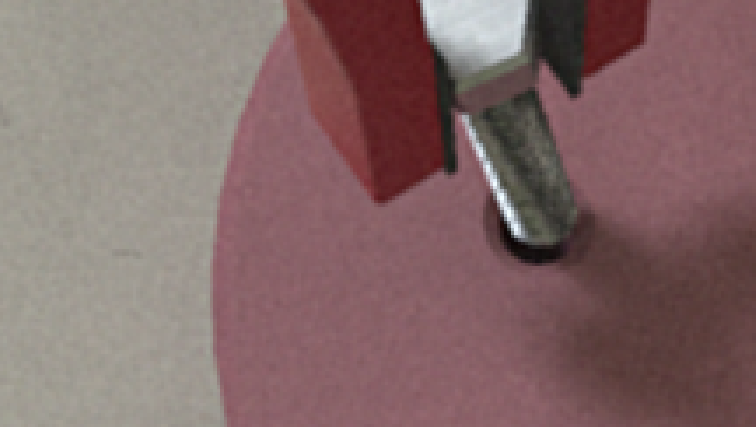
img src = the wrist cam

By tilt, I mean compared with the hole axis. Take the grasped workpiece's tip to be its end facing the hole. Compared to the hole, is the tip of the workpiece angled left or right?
Right.
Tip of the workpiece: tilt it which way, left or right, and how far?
14° to the left
